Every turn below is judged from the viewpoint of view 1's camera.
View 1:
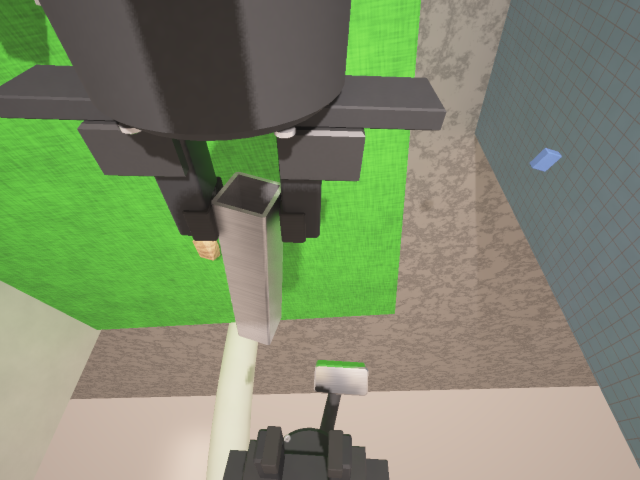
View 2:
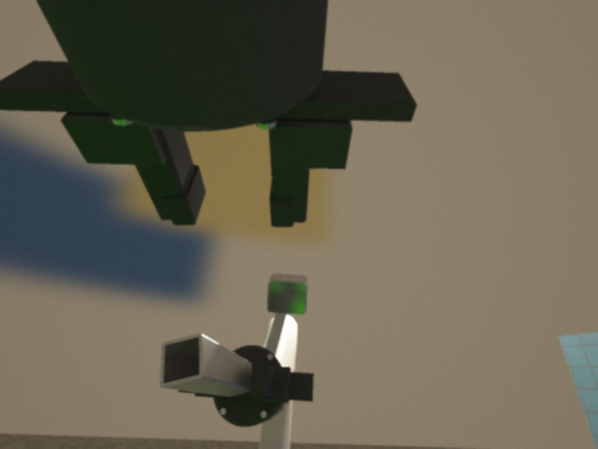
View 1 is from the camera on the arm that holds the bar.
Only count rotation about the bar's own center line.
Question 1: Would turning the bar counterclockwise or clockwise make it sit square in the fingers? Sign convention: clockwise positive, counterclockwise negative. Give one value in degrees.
-16
